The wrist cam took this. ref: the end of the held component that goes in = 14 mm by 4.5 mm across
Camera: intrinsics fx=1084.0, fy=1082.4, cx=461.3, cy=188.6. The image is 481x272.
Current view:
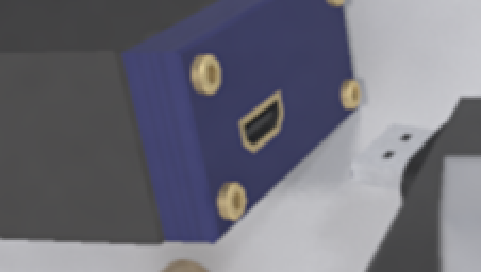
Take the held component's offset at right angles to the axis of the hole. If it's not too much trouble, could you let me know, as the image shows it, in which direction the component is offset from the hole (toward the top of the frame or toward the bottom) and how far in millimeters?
Toward the bottom of the frame, 5.1 mm
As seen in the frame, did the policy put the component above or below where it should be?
Below
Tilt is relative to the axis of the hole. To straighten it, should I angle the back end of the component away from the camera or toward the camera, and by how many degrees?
Away from the camera, 3 degrees
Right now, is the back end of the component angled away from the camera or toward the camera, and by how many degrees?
Toward the camera, 3 degrees
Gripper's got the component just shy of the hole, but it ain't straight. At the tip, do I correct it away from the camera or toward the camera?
Toward
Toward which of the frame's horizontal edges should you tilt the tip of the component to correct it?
Toward the bottom edge
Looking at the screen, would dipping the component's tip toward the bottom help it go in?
Yes
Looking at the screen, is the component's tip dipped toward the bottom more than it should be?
No
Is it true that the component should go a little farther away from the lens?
Yes
